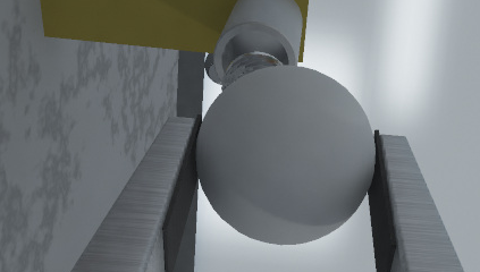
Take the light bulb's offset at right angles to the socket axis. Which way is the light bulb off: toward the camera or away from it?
Toward the camera, 0.8 mm.
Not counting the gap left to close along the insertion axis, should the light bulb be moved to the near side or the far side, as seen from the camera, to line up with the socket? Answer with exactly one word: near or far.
far
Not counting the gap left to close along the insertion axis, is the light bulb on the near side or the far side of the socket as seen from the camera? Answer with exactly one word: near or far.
near
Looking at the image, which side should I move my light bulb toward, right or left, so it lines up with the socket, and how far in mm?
Left, 1.3 mm
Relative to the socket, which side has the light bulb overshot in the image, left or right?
Right
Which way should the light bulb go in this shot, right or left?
It should go left.
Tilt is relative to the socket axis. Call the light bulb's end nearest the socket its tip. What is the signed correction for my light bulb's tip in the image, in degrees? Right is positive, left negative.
14°
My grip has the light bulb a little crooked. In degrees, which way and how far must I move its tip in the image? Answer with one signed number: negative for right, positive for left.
-14°
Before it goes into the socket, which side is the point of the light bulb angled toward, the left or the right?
It's angled toward the left.
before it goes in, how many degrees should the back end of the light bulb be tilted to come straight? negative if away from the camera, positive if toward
-6°
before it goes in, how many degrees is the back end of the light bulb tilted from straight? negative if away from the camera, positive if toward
+6°
